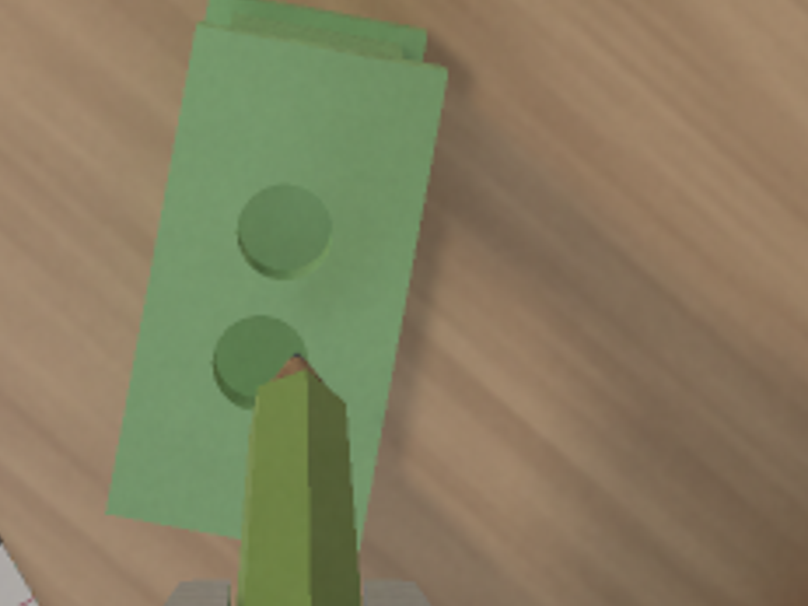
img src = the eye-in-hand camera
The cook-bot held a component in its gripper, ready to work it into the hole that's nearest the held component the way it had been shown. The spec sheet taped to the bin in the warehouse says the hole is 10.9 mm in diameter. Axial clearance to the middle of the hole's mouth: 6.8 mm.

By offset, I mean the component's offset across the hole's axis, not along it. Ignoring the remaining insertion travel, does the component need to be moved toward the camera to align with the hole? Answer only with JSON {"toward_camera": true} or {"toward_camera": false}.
{"toward_camera": false}
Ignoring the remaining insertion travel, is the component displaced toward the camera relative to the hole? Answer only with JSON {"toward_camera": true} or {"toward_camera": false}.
{"toward_camera": true}
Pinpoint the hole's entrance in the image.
(260, 363)
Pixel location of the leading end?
(297, 357)
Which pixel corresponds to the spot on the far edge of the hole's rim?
(258, 411)
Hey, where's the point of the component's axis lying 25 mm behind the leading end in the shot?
(297, 427)
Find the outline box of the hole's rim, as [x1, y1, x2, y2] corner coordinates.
[212, 315, 308, 411]
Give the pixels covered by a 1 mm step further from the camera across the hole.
8.8
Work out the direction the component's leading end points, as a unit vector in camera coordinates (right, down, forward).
[0.00, 0.00, 1.00]
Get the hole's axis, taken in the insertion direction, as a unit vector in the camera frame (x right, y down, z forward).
[0.00, 0.00, 1.00]
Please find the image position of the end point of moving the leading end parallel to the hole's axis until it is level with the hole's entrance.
(297, 340)
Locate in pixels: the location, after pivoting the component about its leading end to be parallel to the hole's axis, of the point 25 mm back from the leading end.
(297, 427)
